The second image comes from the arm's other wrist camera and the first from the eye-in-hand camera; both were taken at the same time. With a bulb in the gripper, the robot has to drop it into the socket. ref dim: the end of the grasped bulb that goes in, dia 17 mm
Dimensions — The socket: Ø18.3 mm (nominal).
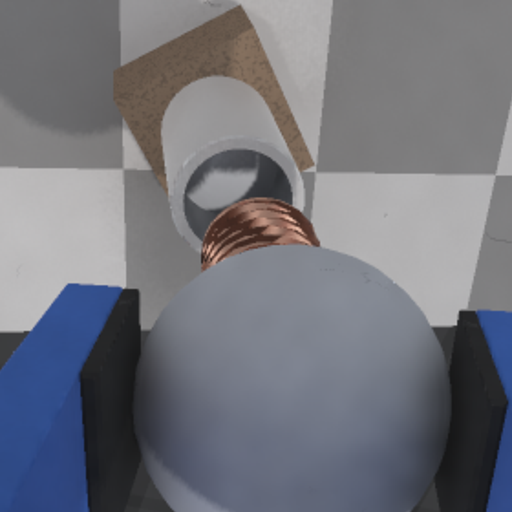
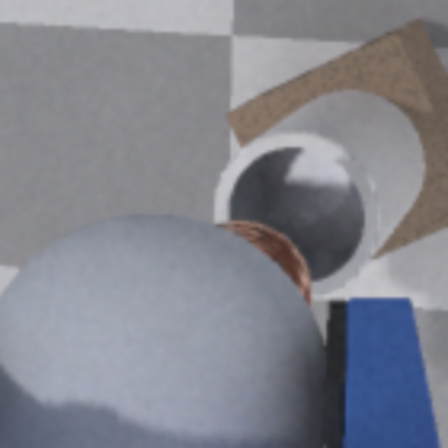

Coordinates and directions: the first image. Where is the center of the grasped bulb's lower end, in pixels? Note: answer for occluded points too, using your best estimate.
(259,251)
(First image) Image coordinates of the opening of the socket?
(238,202)
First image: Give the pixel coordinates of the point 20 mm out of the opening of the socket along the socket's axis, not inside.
(253,254)
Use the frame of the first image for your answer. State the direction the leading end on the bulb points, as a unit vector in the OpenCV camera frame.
[-0.10, -0.56, 0.82]
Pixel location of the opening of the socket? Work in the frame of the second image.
(295,215)
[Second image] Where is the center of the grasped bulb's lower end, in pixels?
(244,288)
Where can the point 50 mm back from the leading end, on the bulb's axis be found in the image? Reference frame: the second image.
(110,438)
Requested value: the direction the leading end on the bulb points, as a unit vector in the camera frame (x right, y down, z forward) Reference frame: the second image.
[0.15, -0.10, 0.98]
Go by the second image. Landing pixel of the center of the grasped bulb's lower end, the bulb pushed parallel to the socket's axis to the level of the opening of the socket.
(295,237)
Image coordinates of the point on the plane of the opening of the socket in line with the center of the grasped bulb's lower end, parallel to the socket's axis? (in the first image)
(239,186)
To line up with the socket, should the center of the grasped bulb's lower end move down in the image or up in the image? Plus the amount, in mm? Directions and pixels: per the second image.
Up, 2.9 mm
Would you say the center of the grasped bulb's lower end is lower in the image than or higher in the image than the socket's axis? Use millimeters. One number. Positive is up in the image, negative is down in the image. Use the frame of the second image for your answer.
-2.9
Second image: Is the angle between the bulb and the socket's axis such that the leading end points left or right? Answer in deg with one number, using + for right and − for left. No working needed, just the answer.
-2
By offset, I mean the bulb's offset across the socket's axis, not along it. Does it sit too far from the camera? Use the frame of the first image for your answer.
No.
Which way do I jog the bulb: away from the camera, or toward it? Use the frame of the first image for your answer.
away
